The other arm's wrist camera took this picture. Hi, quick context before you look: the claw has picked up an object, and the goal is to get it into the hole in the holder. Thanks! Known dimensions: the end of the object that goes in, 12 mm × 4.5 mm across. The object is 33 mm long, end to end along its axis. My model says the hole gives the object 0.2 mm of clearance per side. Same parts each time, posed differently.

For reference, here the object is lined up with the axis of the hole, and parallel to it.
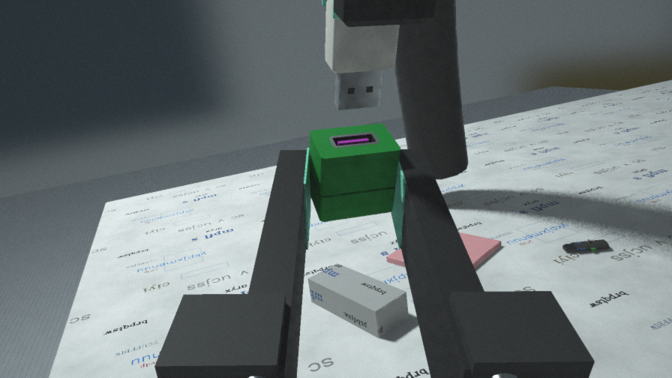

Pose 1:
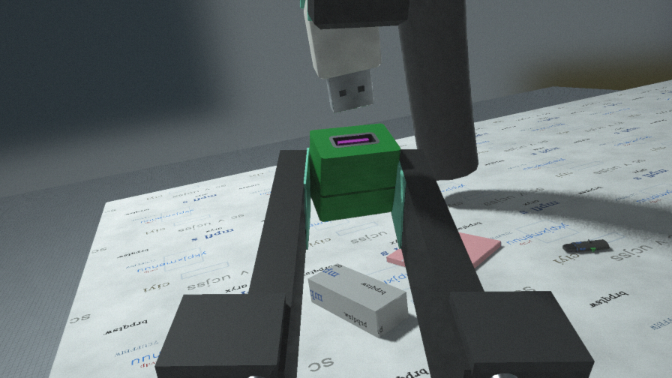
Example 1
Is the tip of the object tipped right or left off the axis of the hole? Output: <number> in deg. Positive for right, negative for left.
10

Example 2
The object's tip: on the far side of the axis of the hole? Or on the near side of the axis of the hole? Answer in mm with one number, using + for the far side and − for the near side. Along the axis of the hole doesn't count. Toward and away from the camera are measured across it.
0.8
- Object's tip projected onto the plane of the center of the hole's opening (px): (350, 138)
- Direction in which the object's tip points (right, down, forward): [0.14, 0.78, 0.62]

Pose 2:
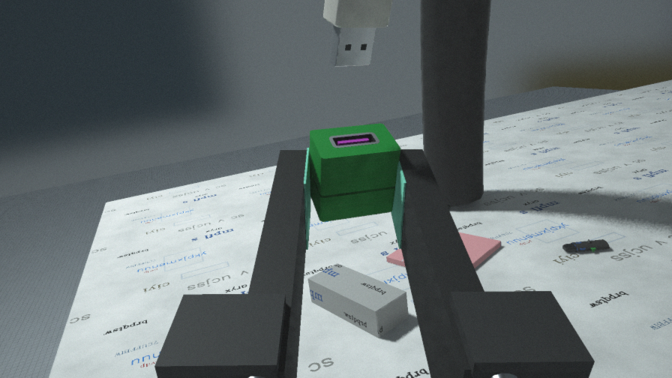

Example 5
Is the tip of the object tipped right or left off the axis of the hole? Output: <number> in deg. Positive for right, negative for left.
-5

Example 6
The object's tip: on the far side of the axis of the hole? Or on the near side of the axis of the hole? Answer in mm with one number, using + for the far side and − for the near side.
15.0
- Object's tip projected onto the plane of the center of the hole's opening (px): (346, 116)
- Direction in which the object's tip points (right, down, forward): [-0.13, 0.83, 0.54]

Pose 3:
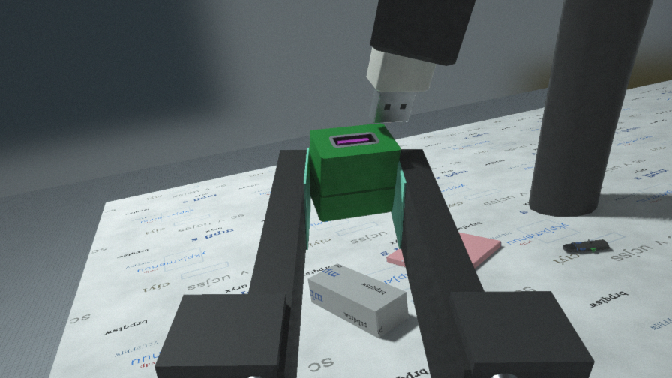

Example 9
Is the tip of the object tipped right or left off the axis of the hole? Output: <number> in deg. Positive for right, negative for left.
-7

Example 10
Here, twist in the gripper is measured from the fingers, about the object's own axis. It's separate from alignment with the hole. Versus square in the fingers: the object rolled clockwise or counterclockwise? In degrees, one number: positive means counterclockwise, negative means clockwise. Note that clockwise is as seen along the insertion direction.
29

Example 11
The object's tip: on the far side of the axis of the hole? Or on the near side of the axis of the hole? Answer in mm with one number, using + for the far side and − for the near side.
11.6
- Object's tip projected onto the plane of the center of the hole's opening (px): (387, 124)
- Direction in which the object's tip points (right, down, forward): [-0.15, 0.78, 0.61]

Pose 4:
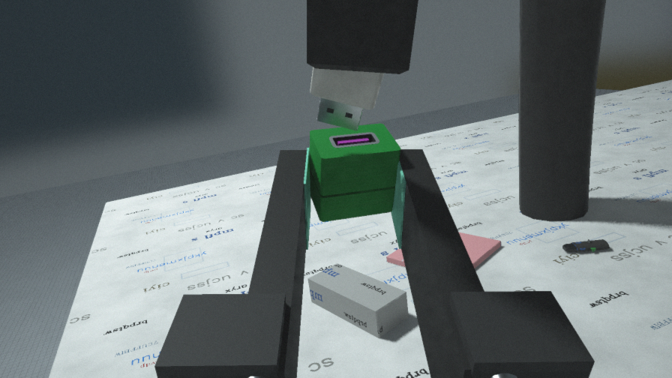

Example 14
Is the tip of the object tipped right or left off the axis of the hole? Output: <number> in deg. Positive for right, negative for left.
-7

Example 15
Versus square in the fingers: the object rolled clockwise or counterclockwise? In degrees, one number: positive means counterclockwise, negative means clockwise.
-4

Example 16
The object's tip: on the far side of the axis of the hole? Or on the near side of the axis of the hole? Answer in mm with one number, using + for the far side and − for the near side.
-1.5
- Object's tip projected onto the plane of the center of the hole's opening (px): (337, 141)
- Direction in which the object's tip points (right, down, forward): [-0.13, 0.54, 0.83]

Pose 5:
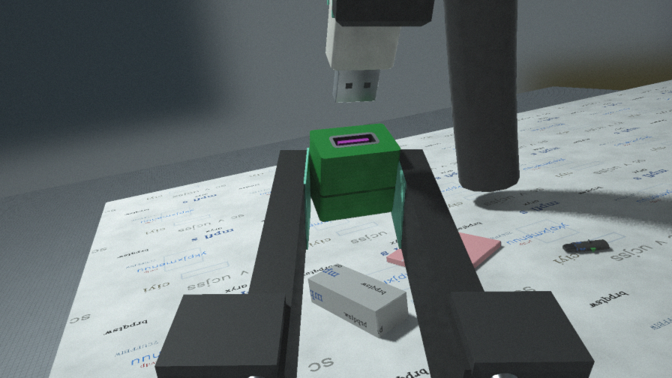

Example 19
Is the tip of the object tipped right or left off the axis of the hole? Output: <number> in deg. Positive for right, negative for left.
-3

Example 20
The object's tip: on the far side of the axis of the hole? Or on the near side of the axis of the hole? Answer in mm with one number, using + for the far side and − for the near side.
4.0
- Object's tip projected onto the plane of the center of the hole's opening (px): (351, 133)
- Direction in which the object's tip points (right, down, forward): [-0.09, 0.70, 0.70]

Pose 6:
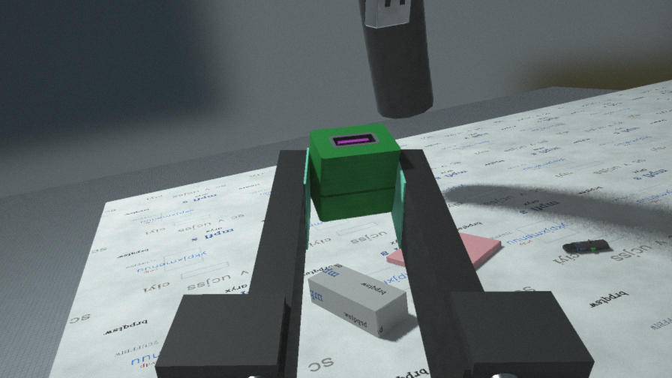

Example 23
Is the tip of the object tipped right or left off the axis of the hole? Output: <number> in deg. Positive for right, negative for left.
2

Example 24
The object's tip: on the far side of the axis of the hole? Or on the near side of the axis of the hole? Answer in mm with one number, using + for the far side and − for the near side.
1.7
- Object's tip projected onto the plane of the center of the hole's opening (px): (375, 138)
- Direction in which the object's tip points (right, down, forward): [-0.01, 0.86, 0.50]

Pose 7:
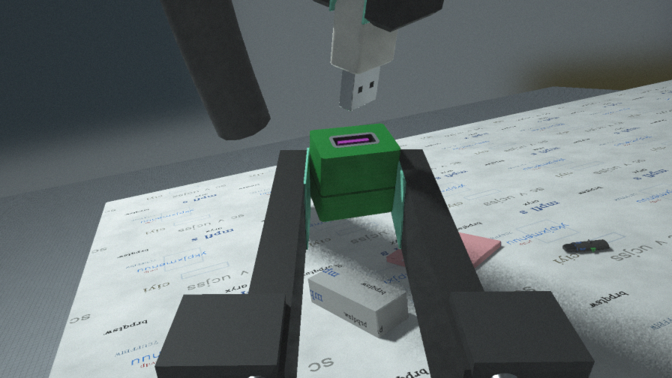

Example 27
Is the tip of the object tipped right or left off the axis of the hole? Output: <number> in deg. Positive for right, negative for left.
-3

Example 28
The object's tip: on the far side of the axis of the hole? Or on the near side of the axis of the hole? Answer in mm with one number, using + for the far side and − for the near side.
2.1
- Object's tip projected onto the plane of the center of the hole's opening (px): (355, 136)
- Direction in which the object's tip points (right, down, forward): [-0.08, 0.81, 0.58]
